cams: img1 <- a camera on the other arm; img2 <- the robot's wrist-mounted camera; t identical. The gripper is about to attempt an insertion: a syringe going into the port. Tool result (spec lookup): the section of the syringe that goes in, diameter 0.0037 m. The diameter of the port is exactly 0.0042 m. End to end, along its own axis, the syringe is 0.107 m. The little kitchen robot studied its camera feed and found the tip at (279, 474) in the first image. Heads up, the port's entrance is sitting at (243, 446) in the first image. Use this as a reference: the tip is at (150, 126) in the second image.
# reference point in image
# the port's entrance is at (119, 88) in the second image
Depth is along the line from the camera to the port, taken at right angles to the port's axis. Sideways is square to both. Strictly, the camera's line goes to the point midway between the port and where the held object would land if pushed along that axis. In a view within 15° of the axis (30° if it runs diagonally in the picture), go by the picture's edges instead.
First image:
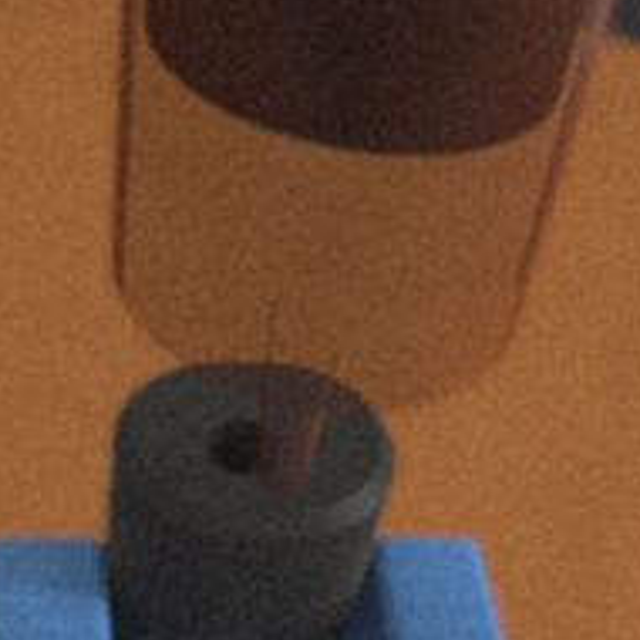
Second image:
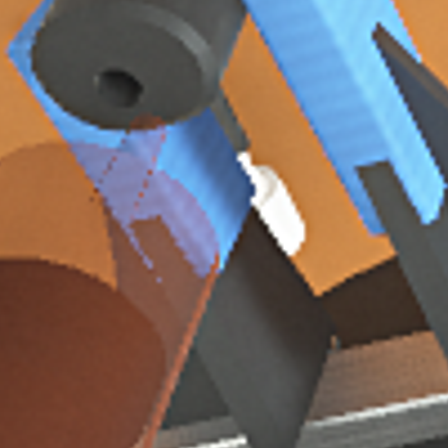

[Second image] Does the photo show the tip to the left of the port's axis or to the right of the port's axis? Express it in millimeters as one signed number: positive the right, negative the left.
3.6
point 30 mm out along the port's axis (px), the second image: (11, 324)
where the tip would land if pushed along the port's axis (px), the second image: (155, 114)

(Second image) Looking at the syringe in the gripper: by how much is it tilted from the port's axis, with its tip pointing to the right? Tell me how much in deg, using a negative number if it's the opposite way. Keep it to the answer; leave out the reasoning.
1

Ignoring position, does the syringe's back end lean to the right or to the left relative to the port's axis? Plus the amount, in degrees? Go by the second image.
1° left
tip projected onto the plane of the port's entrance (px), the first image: (275, 495)

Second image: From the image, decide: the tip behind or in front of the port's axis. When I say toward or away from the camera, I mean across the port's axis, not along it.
behind
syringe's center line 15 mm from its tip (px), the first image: (317, 266)

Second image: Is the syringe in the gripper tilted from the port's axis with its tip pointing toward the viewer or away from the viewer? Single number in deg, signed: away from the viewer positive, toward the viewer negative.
1

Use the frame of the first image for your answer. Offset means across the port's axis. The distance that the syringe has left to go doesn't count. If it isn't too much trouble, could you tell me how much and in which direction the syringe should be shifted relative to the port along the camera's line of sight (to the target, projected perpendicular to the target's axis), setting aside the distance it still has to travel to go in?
3.1 mm away from the camera

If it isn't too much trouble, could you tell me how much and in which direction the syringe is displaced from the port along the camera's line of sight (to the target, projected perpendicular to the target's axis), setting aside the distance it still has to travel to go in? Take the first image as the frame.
3.1 mm toward the camera
